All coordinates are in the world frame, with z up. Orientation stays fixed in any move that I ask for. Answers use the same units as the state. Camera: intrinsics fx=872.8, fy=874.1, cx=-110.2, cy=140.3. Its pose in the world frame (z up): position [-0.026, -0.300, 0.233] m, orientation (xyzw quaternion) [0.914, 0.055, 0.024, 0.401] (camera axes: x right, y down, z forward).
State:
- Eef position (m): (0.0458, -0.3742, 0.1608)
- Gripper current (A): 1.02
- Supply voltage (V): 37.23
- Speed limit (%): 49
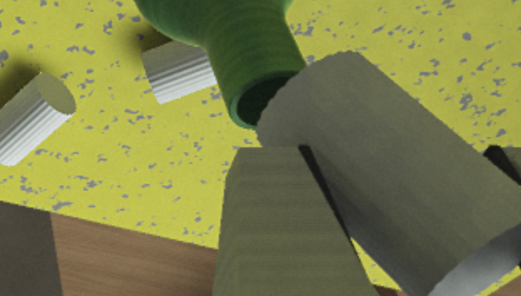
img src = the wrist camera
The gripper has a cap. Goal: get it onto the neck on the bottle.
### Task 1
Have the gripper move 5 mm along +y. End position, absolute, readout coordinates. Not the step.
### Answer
(0.0458, -0.3692, 0.1608)
